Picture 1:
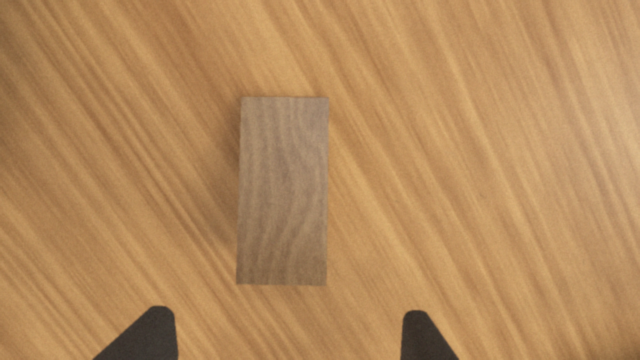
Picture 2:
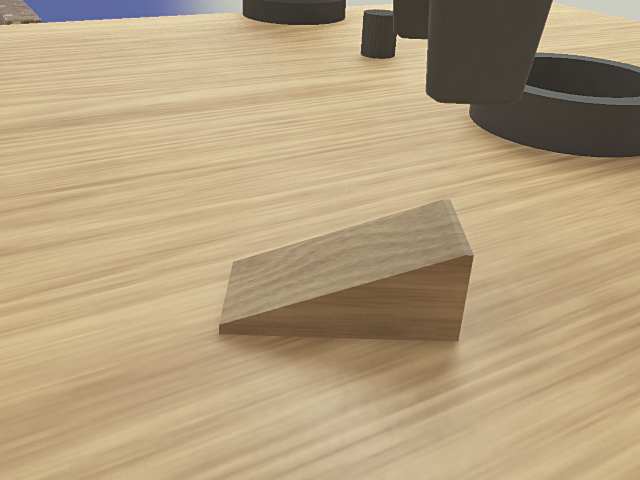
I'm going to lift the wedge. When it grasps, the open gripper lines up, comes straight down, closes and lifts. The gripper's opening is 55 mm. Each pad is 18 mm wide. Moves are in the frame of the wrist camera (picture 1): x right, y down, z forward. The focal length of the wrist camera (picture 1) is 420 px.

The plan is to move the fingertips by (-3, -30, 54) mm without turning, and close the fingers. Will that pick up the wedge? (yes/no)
yes

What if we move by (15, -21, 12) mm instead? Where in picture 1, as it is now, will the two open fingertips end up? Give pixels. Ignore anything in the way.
(245, 244) and (447, 247)
